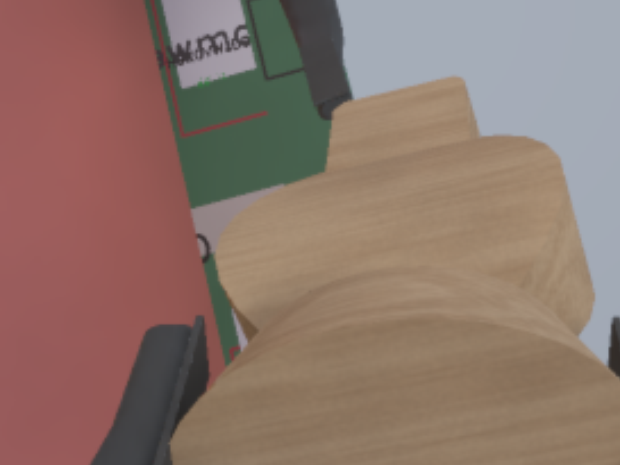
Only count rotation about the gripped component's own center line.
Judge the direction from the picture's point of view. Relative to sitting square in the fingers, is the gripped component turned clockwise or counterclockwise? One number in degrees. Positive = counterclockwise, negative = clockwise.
16
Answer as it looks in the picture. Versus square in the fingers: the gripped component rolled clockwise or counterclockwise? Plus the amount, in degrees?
16 degrees counterclockwise
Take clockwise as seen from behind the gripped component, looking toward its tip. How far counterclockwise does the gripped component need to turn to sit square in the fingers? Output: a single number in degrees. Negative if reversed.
-16
